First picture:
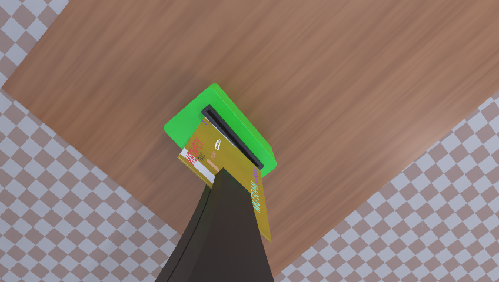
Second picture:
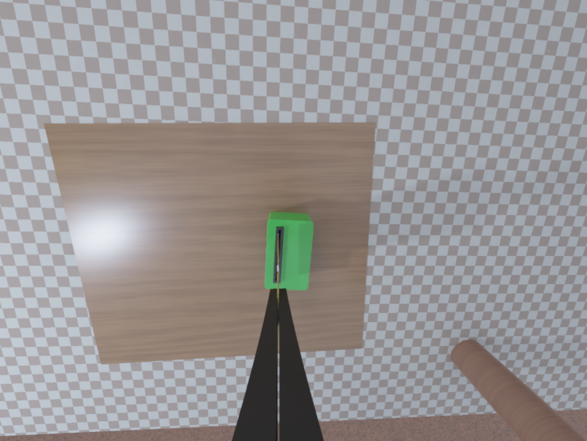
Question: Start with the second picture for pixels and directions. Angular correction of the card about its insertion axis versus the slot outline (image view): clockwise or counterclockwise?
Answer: clockwise
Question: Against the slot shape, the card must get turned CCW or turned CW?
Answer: CW
